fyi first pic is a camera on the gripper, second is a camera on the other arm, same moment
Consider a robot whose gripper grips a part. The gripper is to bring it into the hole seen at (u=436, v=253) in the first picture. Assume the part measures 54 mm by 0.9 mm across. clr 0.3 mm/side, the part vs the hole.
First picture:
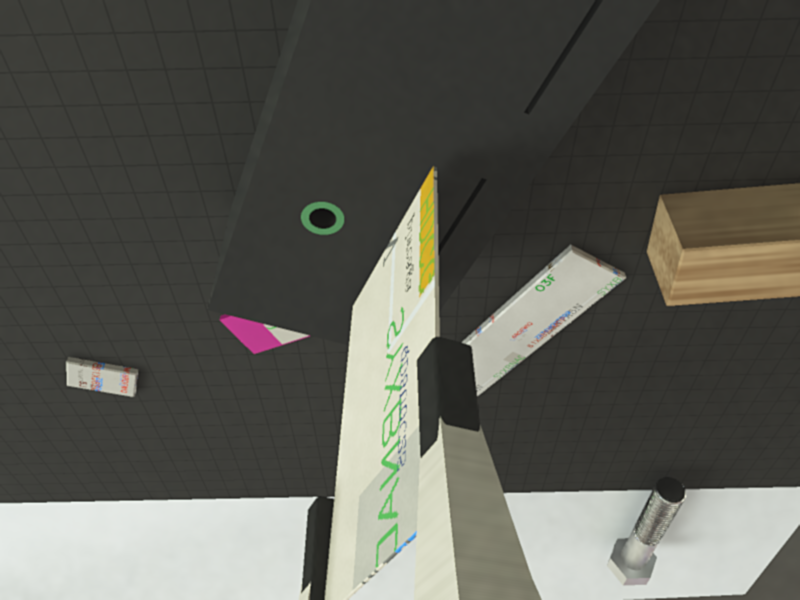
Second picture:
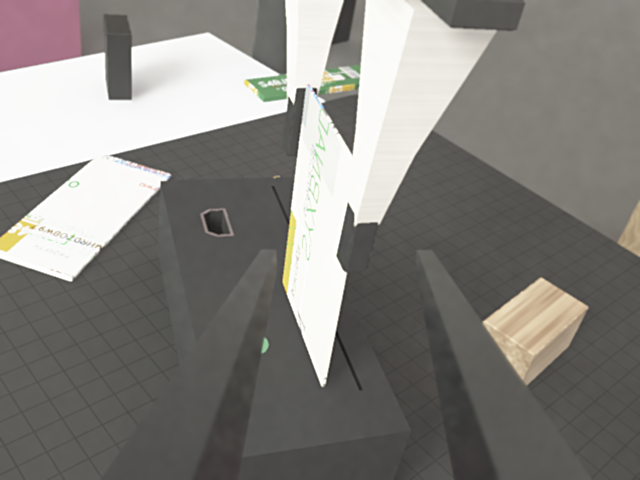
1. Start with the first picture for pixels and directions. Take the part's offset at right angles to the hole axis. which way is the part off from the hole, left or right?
left
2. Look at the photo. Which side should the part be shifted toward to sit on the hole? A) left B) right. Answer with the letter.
B
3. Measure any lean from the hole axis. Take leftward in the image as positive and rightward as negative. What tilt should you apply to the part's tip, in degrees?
2°
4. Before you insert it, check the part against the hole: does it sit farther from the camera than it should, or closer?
Closer
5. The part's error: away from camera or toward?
Toward the camera.
